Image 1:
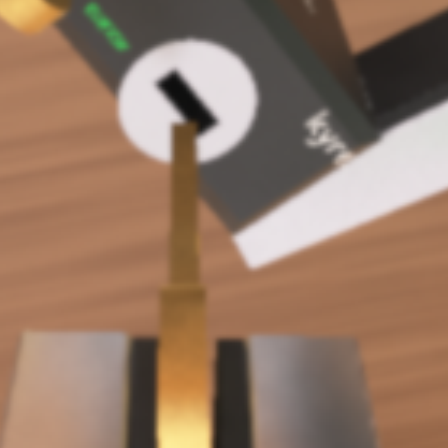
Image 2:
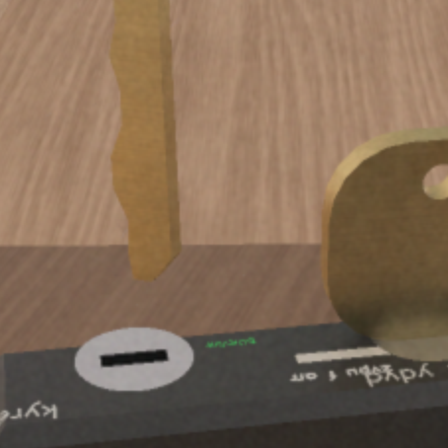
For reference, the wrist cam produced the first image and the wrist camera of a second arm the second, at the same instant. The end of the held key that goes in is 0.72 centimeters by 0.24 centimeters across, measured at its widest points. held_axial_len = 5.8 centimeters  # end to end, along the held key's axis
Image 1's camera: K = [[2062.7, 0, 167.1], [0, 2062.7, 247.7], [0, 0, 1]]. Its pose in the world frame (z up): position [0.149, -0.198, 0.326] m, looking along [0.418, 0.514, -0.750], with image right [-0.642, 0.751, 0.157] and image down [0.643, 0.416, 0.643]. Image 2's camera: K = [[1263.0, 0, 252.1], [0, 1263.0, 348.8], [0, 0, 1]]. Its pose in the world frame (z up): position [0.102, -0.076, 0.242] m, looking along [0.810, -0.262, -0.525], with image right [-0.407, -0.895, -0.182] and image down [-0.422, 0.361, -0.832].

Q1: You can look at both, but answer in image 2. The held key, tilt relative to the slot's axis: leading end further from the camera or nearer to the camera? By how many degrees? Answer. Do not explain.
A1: Nearer, 5.6 deg
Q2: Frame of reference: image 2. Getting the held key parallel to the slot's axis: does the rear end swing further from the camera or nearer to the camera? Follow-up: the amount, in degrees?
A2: Nearer, 5.6 deg
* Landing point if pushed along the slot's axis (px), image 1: [175, 87]
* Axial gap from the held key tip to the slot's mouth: 10 mm
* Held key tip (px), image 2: [147, 276]
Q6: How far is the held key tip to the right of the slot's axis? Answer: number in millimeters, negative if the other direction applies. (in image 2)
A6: +2
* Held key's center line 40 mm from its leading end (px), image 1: [186, 418]
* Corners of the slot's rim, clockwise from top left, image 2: [99, 355], [166, 349], [169, 361], [101, 368]
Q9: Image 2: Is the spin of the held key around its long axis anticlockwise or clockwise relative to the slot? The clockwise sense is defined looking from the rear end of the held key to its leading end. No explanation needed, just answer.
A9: Clockwise
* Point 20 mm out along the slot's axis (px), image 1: [206, 208]
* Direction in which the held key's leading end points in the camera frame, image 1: [0.00, -0.57, 0.82]
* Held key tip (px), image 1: [184, 139]
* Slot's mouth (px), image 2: [134, 358]
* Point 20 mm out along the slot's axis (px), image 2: [123, 194]
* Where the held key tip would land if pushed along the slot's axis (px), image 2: [152, 357]
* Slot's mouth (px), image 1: [187, 103]
